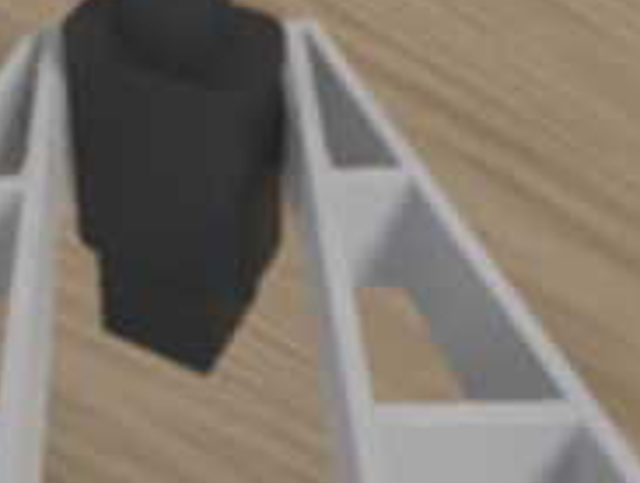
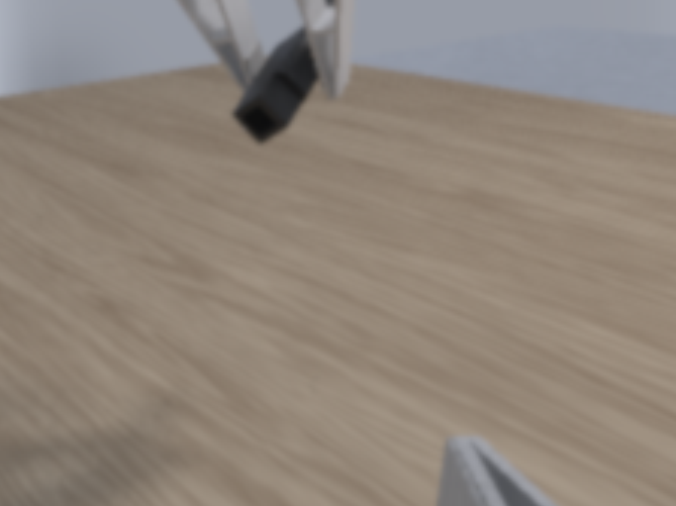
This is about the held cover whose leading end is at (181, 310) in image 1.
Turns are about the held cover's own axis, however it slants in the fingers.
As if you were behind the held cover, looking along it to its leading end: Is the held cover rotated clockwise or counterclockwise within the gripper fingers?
Clockwise
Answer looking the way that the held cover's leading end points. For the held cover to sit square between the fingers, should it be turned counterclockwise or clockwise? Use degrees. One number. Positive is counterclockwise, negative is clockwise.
29
